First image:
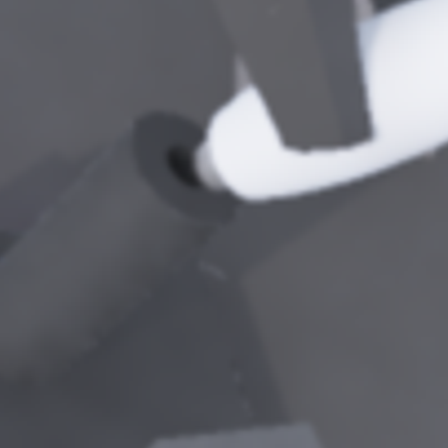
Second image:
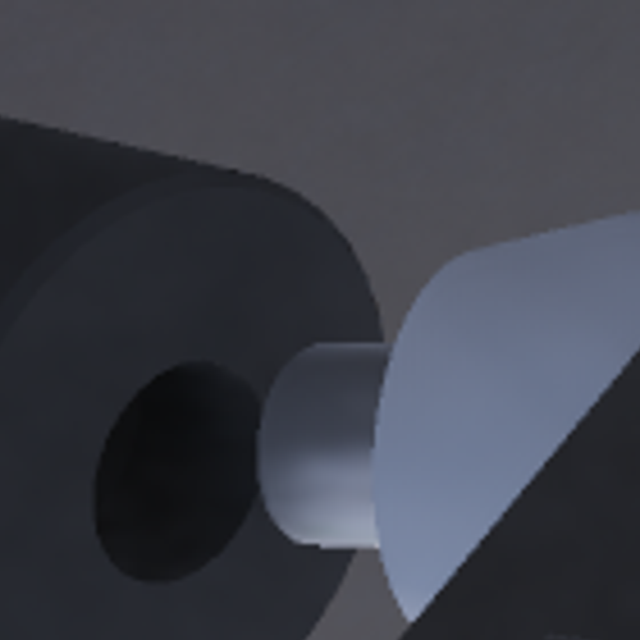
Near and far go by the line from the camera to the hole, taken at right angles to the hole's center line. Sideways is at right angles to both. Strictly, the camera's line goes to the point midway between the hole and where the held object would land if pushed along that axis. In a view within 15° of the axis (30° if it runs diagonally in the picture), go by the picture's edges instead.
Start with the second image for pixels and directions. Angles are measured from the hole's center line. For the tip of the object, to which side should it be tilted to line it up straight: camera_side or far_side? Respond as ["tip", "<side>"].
["tip", "far_side"]
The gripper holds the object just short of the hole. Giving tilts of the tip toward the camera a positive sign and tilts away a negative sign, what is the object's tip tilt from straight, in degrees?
+10°
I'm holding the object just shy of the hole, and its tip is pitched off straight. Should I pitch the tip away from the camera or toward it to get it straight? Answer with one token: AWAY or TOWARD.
AWAY
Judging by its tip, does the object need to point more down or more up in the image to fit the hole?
up
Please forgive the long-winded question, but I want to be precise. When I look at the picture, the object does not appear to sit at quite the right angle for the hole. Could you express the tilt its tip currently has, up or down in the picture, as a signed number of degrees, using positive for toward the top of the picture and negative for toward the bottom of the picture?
-12°
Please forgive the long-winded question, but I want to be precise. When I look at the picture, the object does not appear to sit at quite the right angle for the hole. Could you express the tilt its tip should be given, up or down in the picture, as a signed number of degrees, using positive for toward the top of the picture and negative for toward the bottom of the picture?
+12°
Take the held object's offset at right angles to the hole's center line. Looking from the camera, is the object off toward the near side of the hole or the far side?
Far side
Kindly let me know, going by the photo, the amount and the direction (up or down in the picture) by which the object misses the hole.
Up, 2 mm
